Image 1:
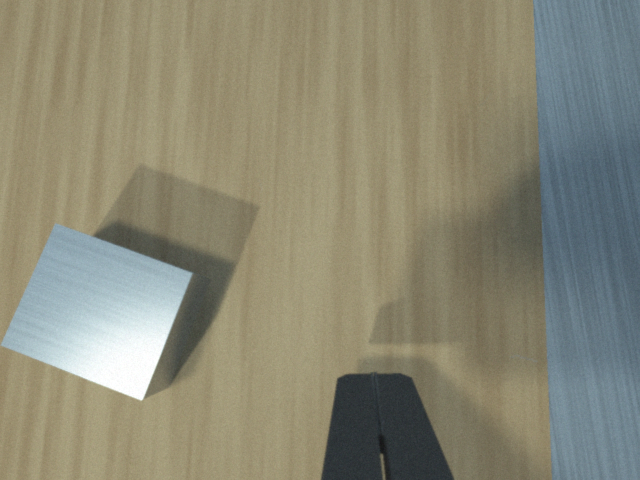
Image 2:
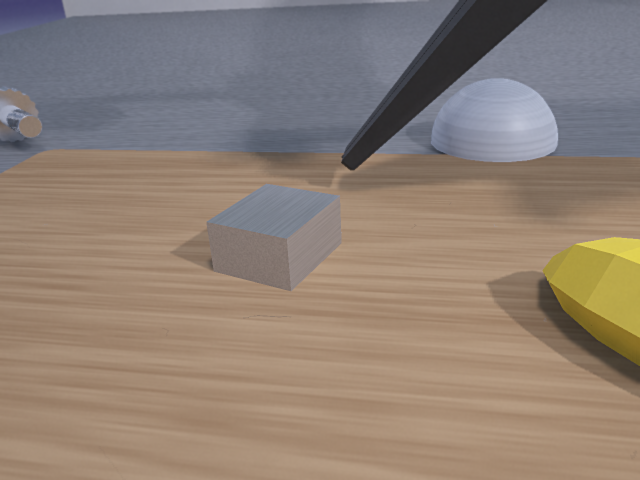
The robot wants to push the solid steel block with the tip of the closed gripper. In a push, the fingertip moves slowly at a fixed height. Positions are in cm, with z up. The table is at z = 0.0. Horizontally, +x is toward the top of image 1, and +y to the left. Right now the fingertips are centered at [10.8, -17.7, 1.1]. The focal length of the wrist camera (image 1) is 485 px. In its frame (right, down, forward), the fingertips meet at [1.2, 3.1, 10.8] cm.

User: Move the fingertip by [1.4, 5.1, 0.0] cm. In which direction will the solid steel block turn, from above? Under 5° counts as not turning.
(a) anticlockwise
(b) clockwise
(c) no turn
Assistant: c

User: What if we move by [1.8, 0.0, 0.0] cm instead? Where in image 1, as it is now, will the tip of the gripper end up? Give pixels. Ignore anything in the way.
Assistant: [371, 299]

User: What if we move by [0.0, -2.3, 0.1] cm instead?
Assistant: [478, 382]

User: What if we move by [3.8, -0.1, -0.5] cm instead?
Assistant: [374, 218]
